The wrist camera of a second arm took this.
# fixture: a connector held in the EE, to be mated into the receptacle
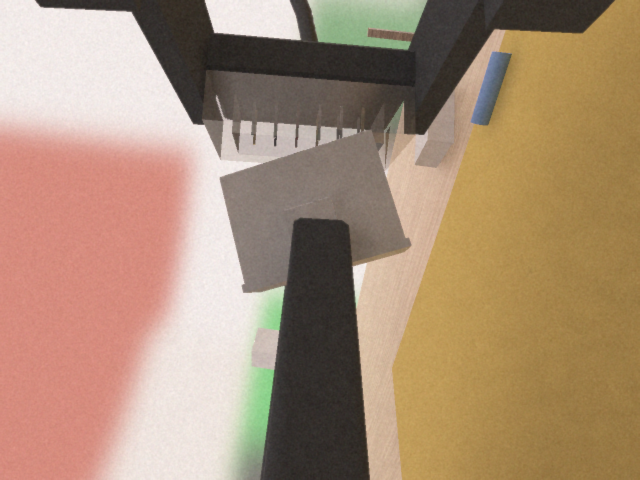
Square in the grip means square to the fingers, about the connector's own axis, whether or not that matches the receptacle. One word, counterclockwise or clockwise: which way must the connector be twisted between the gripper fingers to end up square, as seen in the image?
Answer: clockwise

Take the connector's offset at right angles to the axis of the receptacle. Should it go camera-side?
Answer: No.

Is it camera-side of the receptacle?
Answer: Yes.

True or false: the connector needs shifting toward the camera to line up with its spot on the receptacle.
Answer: False

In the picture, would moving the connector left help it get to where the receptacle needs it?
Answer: No

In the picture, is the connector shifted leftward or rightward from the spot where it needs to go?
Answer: It's shifted leftward.

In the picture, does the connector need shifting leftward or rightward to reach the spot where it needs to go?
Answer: It needs shifting rightward.

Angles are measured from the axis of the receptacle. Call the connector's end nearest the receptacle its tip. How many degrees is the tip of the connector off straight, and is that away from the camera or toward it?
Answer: 2°, away from the camera

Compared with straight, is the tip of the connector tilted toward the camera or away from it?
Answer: The tip is tilted 2° away from the camera.

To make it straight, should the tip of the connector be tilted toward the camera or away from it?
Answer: The tip should be tilted 2° toward the camera.

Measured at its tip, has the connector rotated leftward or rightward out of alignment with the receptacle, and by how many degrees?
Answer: Leftward, 17°

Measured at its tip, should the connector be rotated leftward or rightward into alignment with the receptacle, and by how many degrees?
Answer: Rightward, 17°

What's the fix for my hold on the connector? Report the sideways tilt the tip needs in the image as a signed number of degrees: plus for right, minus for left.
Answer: 17°

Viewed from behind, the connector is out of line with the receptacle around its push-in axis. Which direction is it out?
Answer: Counterclockwise
